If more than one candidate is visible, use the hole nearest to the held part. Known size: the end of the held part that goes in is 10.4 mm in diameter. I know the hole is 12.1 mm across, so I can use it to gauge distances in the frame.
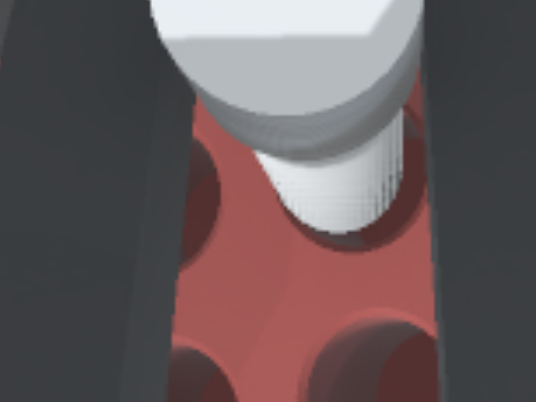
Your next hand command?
Swing the held part's back end 11° left, pivoting on its tip. Move the held part 1.0 mm right. Then push it straight in.
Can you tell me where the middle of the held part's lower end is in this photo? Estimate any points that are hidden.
x=337, y=165
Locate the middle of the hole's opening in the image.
x=352, y=165
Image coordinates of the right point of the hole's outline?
x=426, y=163
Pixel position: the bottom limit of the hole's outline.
x=354, y=245
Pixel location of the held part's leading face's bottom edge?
x=339, y=226
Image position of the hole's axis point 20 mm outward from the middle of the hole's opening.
x=289, y=128
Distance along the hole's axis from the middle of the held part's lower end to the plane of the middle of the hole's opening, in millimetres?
Can't tell exactly when looking along the axis: about 0 to 7 mm. A side view would settle it.
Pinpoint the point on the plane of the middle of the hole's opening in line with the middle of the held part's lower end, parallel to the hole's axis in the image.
x=340, y=167
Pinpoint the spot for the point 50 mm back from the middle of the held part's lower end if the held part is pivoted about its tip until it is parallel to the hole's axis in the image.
x=120, y=40
